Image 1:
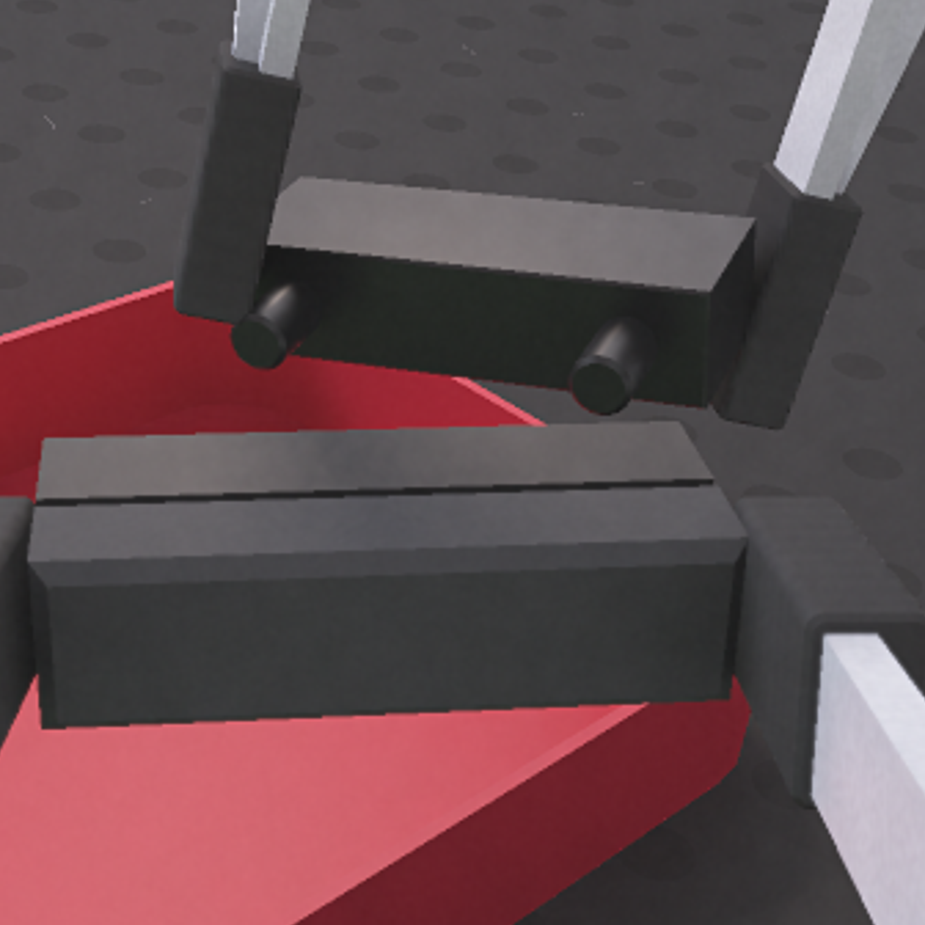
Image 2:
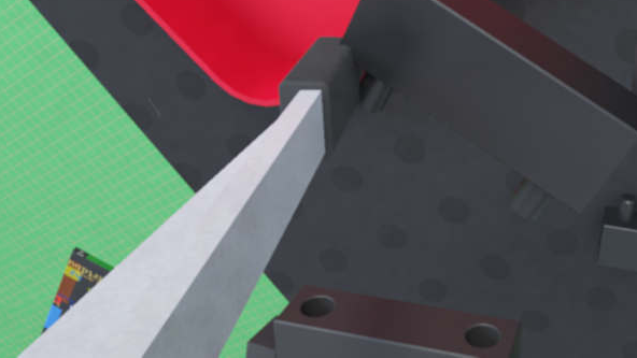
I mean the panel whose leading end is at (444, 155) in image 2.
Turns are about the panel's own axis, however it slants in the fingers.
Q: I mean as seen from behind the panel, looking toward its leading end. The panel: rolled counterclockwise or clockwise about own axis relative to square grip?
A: Clockwise
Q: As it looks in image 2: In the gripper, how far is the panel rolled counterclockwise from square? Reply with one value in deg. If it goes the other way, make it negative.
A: -20
